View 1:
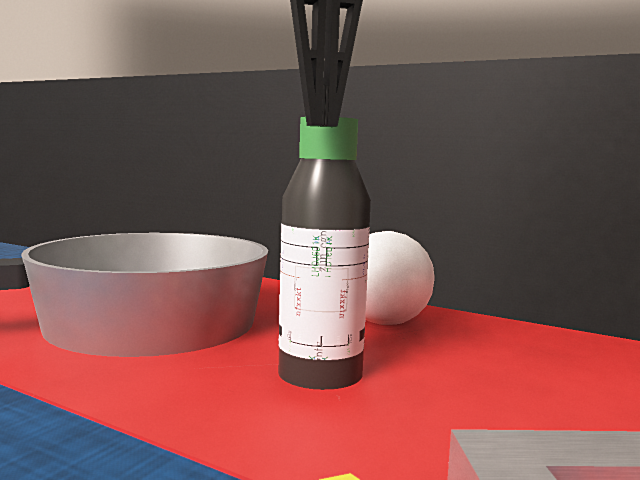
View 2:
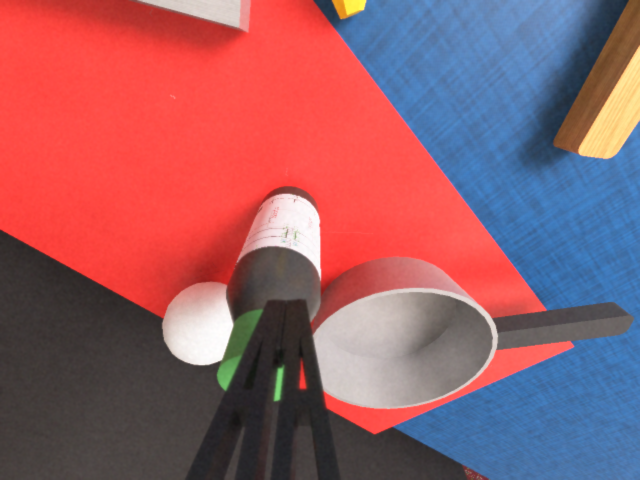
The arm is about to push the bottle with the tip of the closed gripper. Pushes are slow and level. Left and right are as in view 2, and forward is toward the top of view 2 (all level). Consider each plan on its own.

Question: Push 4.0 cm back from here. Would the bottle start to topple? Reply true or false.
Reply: true

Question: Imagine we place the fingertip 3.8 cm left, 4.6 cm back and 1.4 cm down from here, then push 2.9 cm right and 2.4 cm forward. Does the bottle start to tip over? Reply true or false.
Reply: true

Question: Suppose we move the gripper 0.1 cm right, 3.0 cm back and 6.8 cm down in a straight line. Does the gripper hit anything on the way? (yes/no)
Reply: yes

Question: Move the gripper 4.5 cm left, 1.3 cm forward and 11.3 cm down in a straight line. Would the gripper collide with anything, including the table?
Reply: No.
